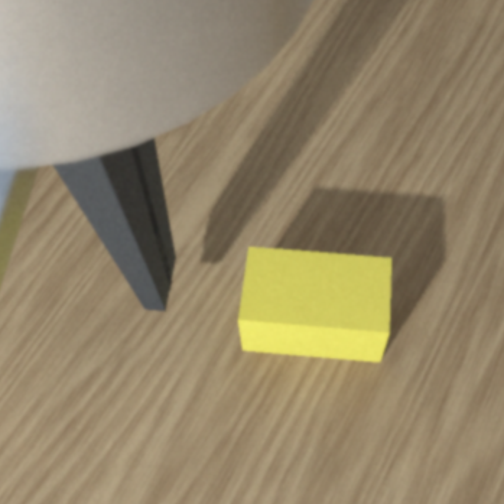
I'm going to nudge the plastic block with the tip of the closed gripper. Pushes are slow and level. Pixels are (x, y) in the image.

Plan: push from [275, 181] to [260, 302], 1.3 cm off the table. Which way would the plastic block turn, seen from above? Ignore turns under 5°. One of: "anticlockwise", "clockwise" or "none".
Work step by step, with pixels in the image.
In the image, it goes mostly down.
The center of mass is at [315, 305]. Projected to the push's height, it's at [315, 299].
The push's line passes left of the center of mass.
Pushing down, left of the center of mass, turns it counterclockwise.
Answer: anticlockwise
